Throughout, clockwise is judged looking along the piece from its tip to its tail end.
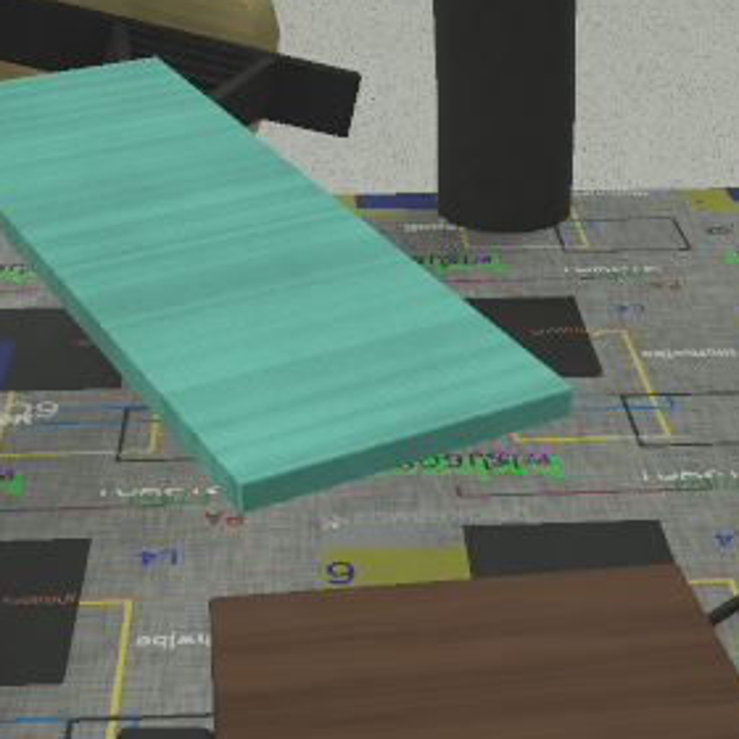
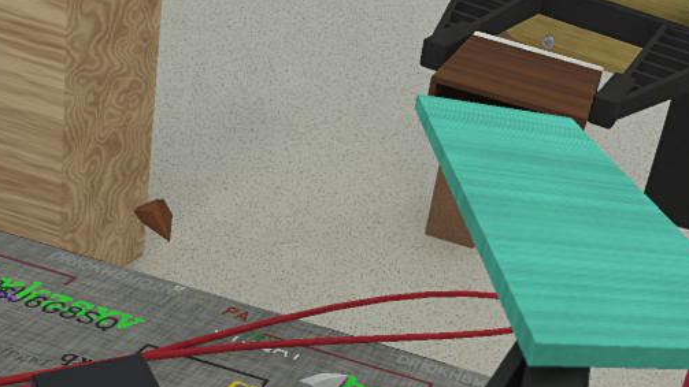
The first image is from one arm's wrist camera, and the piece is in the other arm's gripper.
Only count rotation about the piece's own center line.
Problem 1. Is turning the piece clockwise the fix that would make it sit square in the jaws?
yes
